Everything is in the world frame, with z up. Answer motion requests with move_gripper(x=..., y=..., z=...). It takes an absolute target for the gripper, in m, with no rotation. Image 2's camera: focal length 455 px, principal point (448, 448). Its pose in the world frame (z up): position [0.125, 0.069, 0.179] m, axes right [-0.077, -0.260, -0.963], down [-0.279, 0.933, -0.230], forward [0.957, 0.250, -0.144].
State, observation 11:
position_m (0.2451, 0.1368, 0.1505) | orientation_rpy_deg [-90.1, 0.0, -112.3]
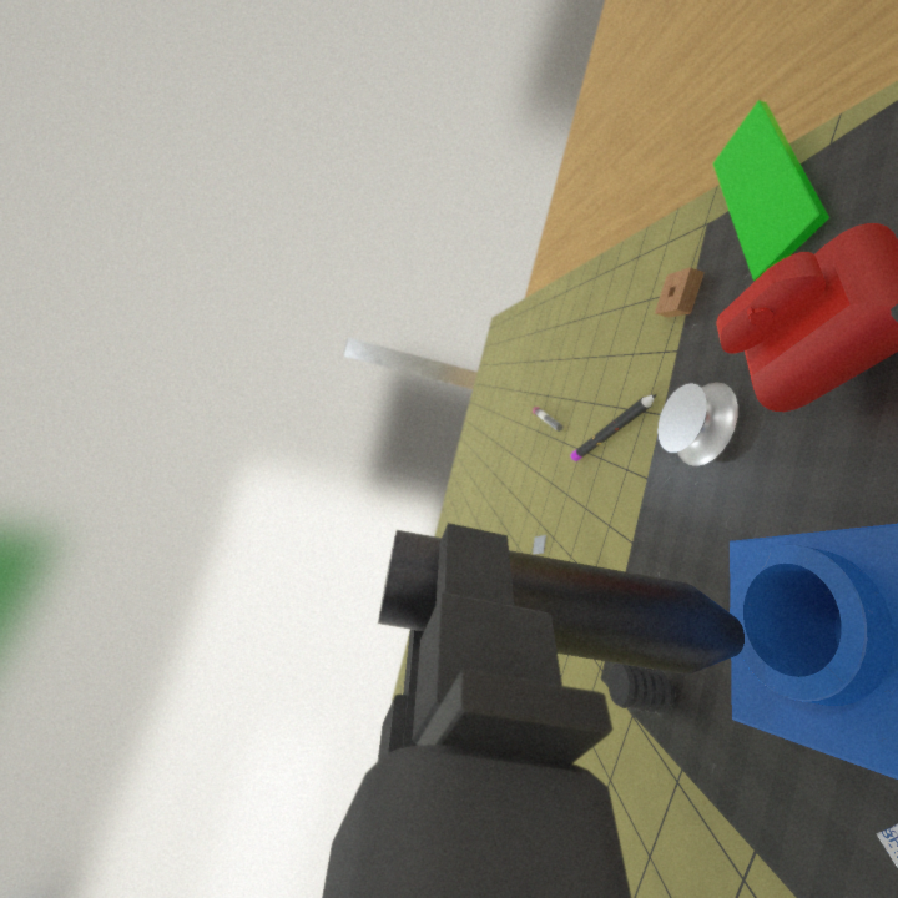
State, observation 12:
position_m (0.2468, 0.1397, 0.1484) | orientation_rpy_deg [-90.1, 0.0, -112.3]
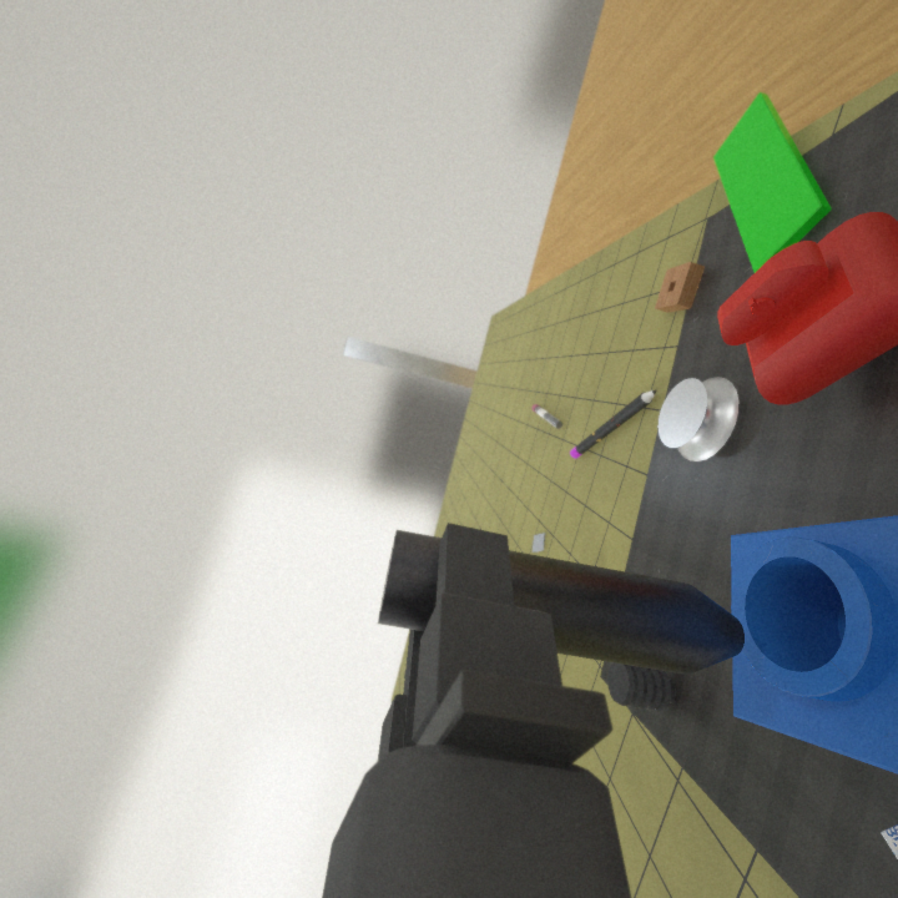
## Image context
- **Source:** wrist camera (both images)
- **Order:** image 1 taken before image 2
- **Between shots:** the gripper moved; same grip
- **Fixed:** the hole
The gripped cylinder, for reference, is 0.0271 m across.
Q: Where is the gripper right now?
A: (0.2468, 0.1397, 0.1484)
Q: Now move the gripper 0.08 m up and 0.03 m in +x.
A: move_gripper(x=0.2768, y=0.1397, z=0.2284)
